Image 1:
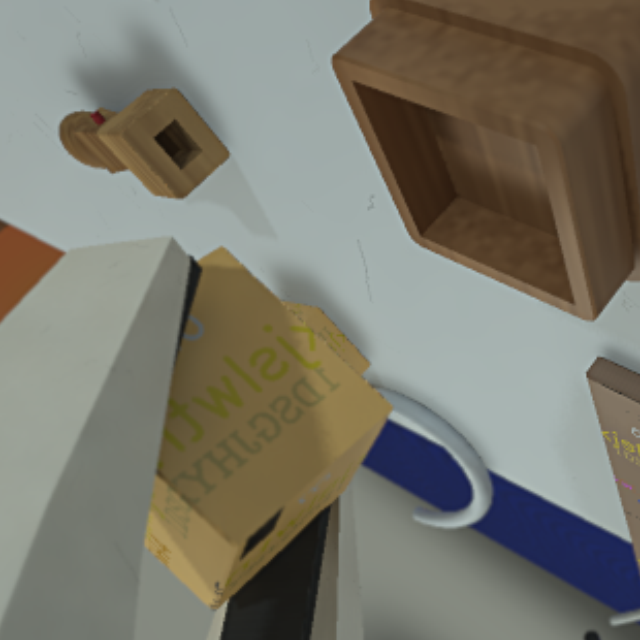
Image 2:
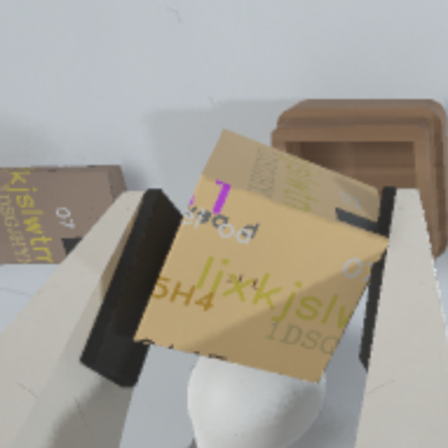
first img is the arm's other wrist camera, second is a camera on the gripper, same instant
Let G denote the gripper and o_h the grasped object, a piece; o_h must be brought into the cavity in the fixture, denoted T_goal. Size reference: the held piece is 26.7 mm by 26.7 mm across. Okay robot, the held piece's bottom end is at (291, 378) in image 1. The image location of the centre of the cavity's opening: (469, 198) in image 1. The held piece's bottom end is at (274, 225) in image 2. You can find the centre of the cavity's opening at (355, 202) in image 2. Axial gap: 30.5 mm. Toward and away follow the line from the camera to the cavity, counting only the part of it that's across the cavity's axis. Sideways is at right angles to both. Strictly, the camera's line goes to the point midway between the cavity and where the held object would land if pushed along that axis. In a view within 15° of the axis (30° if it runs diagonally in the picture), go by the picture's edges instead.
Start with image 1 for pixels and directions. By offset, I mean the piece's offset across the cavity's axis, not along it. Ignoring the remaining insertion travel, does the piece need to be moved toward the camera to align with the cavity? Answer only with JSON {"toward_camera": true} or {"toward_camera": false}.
{"toward_camera": true}
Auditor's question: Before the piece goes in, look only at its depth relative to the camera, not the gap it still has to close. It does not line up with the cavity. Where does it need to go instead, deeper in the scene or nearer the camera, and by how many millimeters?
Nearer the camera, 10 mm
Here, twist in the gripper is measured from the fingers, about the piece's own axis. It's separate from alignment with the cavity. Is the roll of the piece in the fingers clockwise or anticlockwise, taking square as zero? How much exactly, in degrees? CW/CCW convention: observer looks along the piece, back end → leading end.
Clockwise, 30°
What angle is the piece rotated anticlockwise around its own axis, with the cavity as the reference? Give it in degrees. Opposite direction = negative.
-29
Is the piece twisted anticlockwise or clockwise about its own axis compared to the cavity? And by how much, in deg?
Clockwise, 29°
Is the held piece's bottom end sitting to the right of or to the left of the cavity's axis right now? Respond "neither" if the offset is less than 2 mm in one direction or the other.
neither
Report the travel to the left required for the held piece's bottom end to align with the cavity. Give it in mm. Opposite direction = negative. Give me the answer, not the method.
-1
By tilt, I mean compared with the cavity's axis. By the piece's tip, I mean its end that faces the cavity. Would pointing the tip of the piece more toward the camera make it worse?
No
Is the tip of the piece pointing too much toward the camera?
No
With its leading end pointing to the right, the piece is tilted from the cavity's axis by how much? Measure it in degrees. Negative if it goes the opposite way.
+9
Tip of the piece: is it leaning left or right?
Right.
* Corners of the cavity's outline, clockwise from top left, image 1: (351, 79), (536, 145), (575, 305), (420, 236)
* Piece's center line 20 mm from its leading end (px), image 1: (156, 482)
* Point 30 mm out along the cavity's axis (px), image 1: (313, 370)
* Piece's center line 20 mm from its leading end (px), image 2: (266, 280)
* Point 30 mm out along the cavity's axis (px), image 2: (316, 260)
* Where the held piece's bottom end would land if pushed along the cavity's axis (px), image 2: (323, 171)
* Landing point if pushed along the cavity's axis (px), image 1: (440, 215)
